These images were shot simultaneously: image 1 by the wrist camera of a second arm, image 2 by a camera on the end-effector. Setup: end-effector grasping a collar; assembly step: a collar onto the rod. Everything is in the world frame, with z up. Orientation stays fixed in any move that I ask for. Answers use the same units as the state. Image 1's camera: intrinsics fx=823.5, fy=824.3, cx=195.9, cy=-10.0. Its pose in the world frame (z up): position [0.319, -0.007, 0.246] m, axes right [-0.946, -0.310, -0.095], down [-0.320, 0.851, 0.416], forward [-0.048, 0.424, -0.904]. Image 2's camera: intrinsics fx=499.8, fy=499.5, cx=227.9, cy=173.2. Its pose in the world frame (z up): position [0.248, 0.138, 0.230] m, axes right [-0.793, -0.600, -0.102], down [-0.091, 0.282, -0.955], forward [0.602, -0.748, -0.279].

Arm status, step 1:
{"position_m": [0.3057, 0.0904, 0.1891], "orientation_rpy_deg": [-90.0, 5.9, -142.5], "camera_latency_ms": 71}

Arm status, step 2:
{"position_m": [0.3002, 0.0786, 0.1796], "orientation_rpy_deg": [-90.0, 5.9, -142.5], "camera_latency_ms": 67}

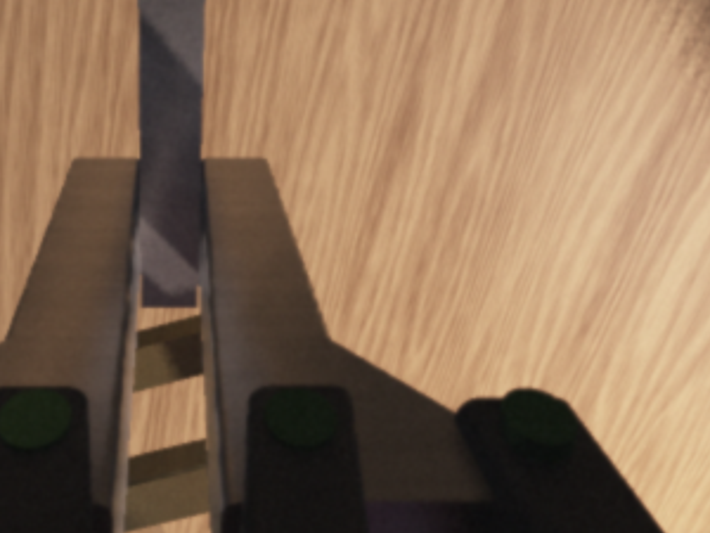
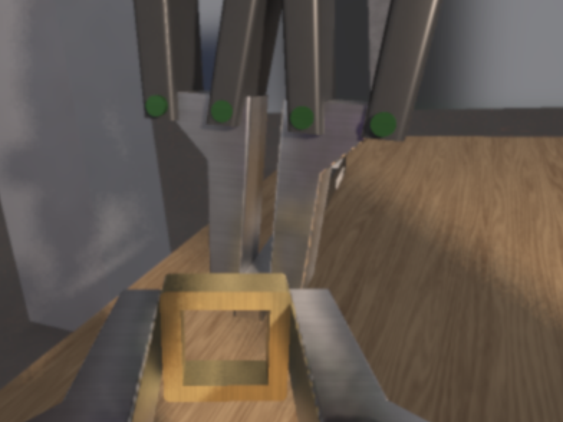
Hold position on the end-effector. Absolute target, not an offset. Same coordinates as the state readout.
[0.3002, 0.0786, 0.1796]

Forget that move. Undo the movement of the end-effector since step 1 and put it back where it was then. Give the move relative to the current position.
[0.0055, 0.0118, 0.0095]
